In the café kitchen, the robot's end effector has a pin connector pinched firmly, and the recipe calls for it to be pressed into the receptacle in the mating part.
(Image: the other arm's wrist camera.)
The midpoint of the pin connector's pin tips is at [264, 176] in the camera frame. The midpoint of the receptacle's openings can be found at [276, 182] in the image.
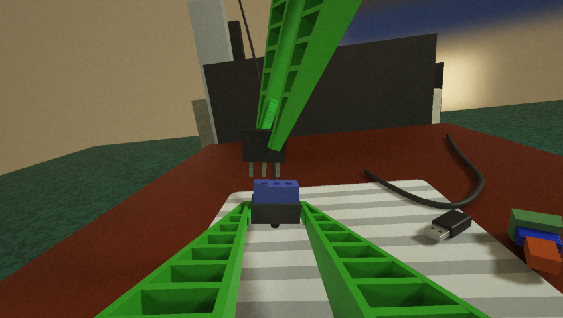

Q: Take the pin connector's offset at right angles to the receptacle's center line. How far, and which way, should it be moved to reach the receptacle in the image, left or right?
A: 8 mm right

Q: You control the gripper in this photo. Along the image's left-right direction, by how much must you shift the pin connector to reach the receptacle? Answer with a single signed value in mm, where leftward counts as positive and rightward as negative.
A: -8 mm

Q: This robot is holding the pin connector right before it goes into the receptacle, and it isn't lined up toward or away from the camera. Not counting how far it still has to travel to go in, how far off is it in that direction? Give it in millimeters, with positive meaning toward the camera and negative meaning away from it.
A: +6 mm

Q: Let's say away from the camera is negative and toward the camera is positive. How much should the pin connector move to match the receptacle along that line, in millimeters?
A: -6 mm

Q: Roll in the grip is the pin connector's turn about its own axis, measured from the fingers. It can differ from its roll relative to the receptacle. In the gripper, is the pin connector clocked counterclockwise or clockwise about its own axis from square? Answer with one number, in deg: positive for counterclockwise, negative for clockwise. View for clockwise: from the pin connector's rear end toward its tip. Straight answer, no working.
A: -26
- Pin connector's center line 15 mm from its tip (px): [264, 152]
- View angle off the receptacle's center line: 68°
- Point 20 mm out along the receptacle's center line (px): [277, 153]
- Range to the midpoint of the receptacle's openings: 15.9 cm
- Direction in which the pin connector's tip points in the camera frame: [-0.03, 0.96, 0.28]
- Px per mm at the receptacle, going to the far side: 0.6
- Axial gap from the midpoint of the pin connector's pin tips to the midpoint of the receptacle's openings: 7 mm
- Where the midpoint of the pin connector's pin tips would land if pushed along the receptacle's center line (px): [264, 186]
